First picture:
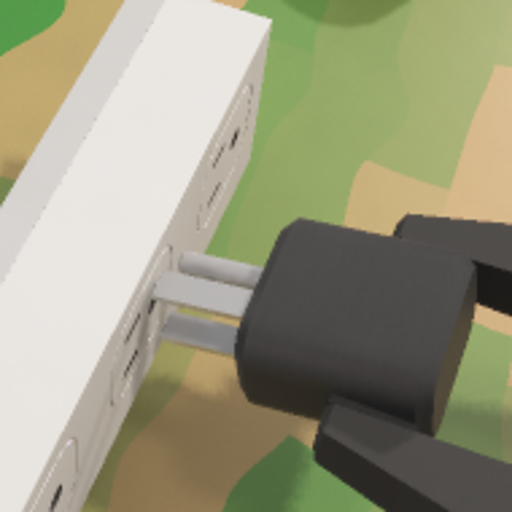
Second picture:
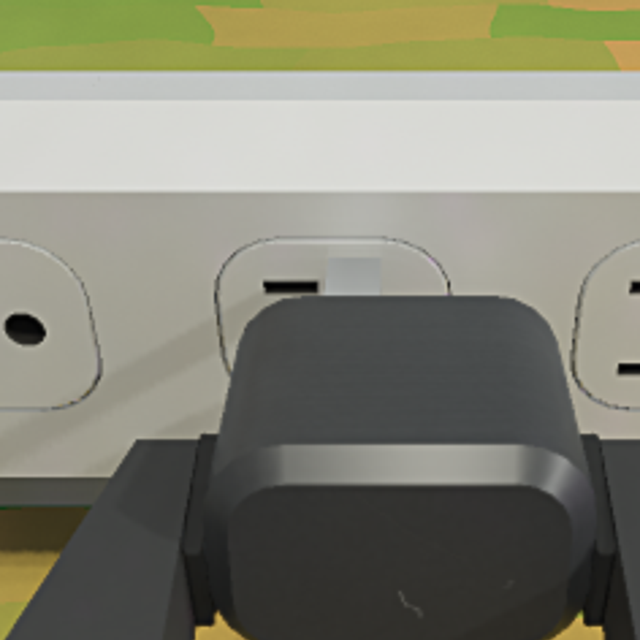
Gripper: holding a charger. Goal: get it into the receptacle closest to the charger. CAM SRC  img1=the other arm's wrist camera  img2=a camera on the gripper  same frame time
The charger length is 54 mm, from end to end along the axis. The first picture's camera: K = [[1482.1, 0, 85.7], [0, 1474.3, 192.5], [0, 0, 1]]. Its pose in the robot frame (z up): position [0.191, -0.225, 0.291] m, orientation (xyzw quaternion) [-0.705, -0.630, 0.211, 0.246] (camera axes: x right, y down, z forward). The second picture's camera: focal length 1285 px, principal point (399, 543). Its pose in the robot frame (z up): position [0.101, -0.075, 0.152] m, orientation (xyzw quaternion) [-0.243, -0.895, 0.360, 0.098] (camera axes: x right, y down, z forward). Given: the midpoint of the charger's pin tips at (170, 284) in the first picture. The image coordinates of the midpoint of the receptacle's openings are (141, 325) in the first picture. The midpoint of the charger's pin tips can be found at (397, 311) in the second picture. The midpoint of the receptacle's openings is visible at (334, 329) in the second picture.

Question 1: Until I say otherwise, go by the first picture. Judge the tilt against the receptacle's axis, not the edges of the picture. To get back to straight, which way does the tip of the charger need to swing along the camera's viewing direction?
Toward the camera
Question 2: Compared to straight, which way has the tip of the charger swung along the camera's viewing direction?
Away from the camera
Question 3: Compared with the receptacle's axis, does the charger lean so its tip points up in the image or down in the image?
down
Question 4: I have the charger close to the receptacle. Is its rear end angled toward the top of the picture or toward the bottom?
Top
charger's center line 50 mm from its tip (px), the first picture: (431, 345)
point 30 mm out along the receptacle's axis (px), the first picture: (291, 381)
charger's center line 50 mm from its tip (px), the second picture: (399, 542)
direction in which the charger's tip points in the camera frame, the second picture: [-0.01, -0.57, 0.82]
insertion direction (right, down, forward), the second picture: [0.00, -0.72, 0.69]
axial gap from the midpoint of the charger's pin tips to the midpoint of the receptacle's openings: 0.24 cm
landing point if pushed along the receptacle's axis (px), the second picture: (397, 299)
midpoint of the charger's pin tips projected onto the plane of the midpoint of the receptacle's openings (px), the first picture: (158, 280)
